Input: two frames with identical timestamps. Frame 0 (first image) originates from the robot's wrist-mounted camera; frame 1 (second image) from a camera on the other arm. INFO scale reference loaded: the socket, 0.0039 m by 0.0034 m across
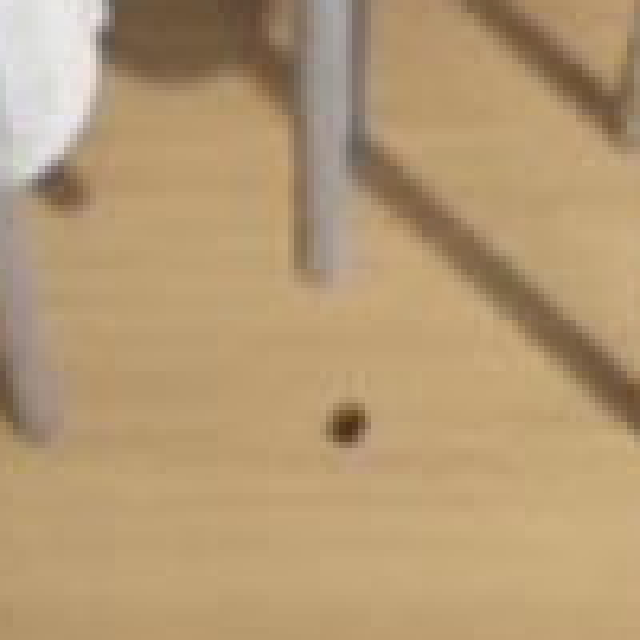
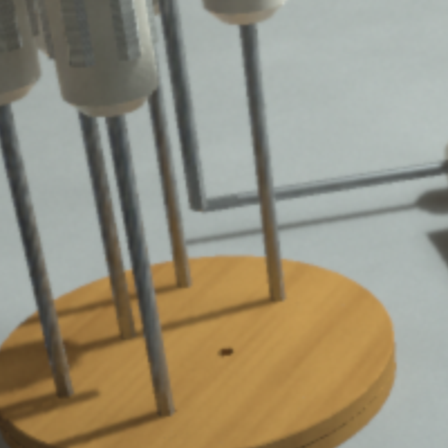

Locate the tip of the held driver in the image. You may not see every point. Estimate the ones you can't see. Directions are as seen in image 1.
(319, 266)
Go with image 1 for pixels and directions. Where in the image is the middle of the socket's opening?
(345, 422)
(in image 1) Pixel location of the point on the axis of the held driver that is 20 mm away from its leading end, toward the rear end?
(319, 153)
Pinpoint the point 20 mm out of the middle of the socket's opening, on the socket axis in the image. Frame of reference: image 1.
(349, 336)
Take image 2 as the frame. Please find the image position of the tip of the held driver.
(198, 208)
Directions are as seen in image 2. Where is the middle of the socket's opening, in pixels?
(225, 352)
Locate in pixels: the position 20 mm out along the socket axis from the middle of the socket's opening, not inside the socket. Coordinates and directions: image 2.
(213, 268)
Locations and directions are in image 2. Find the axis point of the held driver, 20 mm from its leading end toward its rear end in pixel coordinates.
(184, 112)
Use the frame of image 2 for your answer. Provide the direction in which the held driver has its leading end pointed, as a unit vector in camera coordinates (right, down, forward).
[0.09, 0.79, 0.60]
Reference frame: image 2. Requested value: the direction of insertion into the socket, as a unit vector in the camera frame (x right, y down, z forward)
[0.09, 0.80, 0.60]
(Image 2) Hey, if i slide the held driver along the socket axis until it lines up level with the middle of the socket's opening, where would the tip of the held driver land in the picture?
(219, 357)
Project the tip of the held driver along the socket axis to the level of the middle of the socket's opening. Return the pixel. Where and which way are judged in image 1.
(315, 421)
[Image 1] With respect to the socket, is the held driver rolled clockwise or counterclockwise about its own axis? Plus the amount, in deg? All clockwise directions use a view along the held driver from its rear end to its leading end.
Can't tell exactly from this view: somewhere between 23° clockwise and 11° counterclockwise. I'd look again from closer, or from another side.
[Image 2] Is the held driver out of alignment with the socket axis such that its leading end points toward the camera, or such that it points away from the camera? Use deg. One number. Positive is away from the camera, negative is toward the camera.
1
